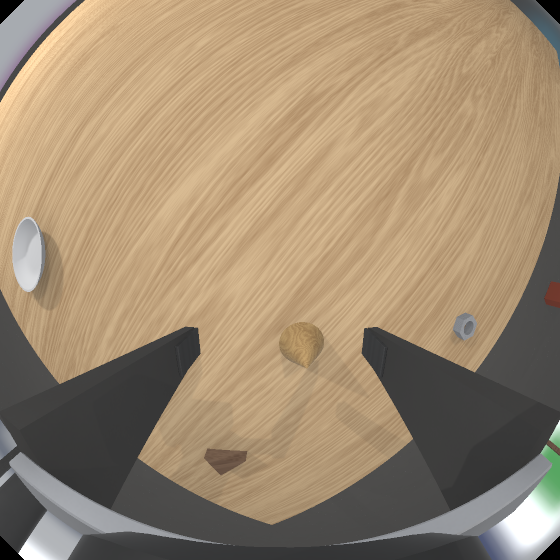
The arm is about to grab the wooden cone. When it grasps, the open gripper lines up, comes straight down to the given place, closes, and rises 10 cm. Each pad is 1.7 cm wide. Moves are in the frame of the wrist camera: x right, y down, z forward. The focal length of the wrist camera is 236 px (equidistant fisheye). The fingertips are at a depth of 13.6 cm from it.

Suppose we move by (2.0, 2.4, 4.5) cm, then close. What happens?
It's held firmly, and lifts cleanly.

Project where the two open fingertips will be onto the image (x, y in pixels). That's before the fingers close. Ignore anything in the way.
(243, 355) and (364, 353)

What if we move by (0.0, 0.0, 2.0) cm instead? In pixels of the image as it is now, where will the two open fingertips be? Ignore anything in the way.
(208, 333) and (353, 334)

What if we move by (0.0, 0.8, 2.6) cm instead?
(211, 342) and (350, 342)

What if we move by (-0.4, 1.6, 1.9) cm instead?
(204, 355) and (347, 355)

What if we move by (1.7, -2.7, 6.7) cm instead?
(242, 292) and (356, 292)
